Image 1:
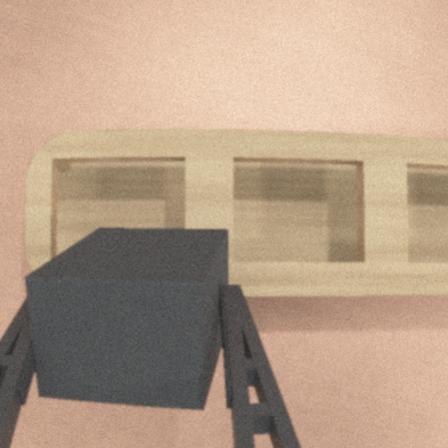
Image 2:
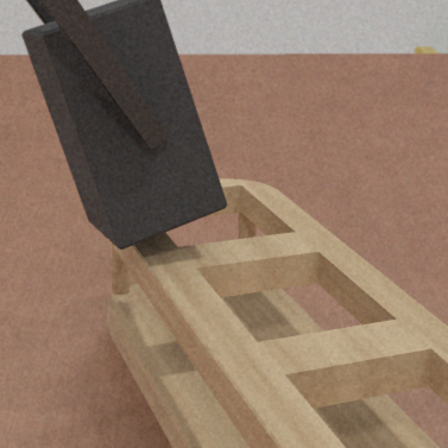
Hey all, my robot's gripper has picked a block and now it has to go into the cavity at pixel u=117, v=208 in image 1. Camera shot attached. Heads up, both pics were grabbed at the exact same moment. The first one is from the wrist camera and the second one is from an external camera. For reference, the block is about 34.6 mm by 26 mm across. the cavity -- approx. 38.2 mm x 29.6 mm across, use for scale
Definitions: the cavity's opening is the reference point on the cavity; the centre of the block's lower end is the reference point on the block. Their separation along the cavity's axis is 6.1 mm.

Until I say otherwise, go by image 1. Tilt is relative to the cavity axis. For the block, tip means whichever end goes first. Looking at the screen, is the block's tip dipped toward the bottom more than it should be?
No
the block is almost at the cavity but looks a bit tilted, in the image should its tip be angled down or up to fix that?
its tip should be angled down.
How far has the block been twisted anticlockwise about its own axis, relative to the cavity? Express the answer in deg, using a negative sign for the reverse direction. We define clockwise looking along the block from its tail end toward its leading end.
0
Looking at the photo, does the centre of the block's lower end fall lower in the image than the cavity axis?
Yes
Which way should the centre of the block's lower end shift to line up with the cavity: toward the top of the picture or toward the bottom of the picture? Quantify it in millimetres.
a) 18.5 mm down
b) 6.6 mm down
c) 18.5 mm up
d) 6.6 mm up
c
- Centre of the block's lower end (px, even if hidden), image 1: (164, 275)
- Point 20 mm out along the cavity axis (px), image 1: (107, 200)
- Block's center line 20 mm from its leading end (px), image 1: (147, 298)
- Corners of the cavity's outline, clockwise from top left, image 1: (52, 158), (185, 156), (185, 261), (50, 261)
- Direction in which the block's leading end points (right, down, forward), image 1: [0.16, -0.27, 0.95]
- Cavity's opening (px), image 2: (212, 213)
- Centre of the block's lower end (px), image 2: (155, 216)
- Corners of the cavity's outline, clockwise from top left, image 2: (136, 196), (241, 185), (295, 231), (177, 246)
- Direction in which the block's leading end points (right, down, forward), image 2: [0.29, 0.93, 0.23]
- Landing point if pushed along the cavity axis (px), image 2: (156, 240)
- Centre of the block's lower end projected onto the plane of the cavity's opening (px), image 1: (165, 274)
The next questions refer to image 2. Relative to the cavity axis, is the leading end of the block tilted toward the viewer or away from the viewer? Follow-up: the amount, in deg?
5 deg toward
